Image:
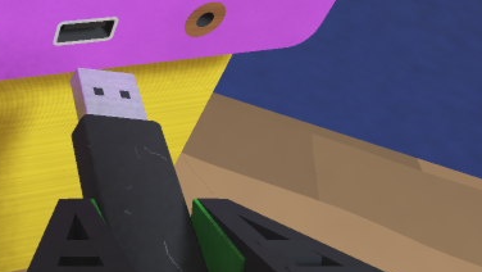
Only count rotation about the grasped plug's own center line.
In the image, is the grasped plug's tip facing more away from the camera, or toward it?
away

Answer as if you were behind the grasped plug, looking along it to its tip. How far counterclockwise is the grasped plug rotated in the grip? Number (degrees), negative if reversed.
-10

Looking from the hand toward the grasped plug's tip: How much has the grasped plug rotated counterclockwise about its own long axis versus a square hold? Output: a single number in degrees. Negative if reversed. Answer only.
-10

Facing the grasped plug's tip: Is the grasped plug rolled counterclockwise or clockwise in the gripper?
counterclockwise

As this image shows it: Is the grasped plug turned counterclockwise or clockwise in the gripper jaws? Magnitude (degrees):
10° clockwise
